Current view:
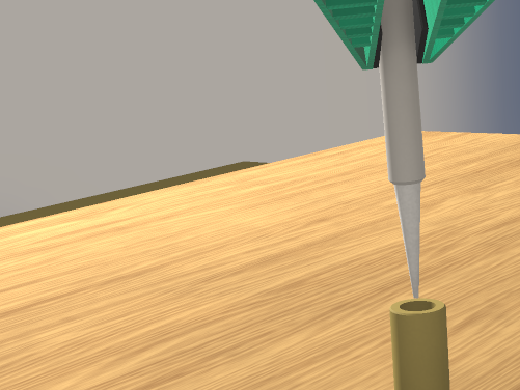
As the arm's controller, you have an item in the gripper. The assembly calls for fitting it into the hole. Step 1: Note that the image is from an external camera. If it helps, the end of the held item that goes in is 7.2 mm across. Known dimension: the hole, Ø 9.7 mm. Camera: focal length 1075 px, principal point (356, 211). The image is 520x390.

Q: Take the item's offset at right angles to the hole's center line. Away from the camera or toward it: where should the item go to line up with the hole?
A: Toward it
